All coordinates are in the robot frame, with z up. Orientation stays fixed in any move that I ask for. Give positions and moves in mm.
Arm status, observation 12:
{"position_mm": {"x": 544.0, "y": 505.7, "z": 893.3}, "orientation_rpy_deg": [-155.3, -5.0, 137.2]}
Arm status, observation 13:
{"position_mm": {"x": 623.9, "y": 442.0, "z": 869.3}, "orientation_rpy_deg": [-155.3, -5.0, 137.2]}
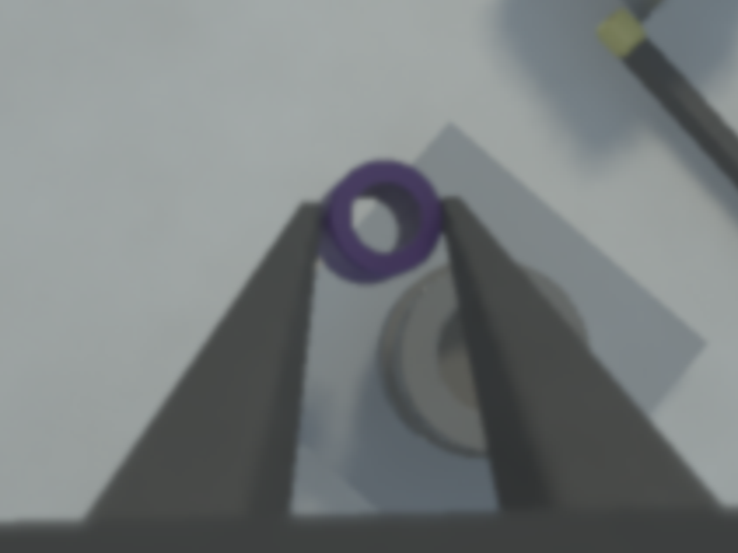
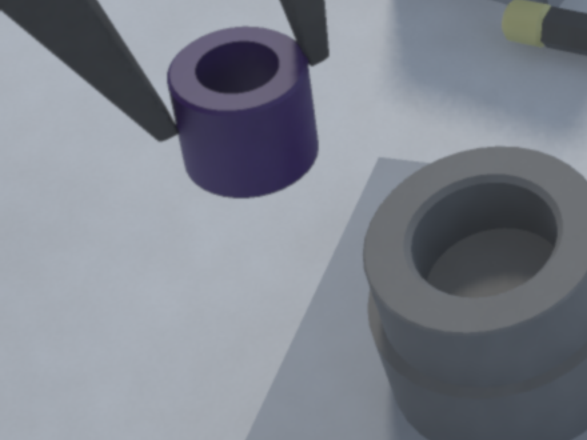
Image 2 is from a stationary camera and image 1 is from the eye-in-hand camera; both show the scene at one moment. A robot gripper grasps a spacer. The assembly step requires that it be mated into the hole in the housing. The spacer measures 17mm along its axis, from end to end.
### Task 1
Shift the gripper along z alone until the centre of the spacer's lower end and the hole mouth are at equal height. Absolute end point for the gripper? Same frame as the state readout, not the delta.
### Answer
{"x": 623.9, "y": 442.0, "z": 855.8}
